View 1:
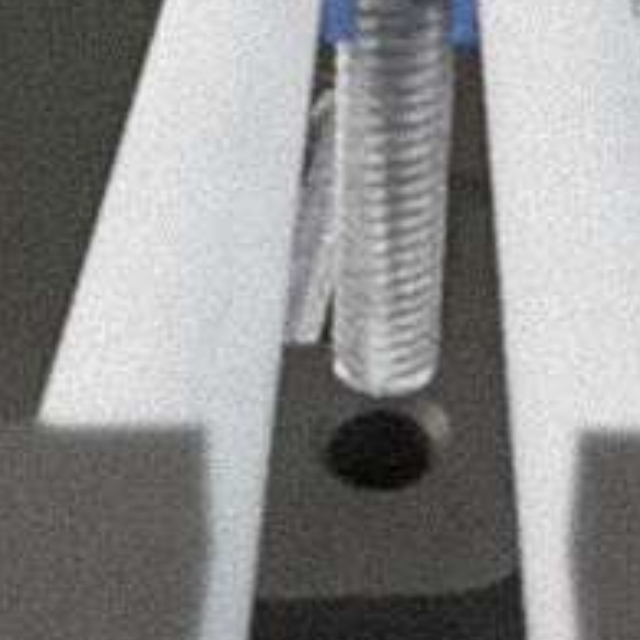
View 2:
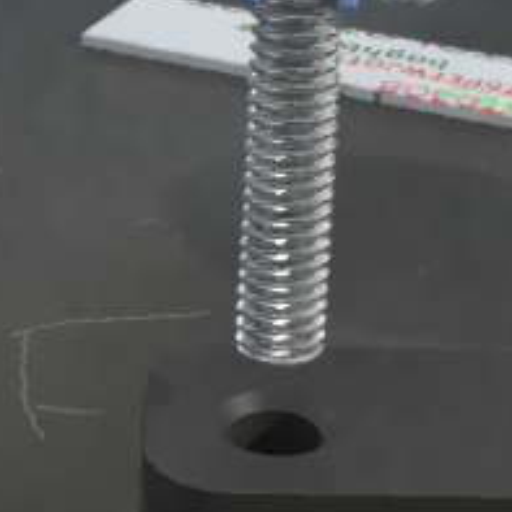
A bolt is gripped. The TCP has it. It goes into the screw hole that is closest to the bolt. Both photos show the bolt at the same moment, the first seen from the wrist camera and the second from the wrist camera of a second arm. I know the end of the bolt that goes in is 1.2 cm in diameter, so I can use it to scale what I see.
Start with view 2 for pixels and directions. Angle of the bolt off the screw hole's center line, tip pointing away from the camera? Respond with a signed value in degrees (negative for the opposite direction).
-3

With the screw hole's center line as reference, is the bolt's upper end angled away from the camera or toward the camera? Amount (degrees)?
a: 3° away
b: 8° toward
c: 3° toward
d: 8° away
a

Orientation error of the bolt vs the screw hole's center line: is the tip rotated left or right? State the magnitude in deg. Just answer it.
1° right

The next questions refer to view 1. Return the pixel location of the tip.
(385, 359)

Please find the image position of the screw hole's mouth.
(381, 437)

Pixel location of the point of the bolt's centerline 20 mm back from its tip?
(390, 222)

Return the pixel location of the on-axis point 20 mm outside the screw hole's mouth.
(383, 301)

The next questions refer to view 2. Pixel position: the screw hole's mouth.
(276, 422)

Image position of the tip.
(279, 348)

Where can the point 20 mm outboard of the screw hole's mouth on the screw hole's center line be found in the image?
(285, 290)

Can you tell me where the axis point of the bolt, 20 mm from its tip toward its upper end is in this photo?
(287, 208)

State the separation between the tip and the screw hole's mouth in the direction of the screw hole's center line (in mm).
11.5

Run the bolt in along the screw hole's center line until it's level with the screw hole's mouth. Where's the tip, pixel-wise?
(274, 423)

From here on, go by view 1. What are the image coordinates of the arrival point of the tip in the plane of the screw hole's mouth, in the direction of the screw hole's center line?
(383, 435)

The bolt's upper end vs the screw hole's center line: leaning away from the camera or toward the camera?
Toward

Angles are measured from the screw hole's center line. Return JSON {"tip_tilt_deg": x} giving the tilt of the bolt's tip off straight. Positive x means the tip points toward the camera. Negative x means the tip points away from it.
{"tip_tilt_deg": -3}
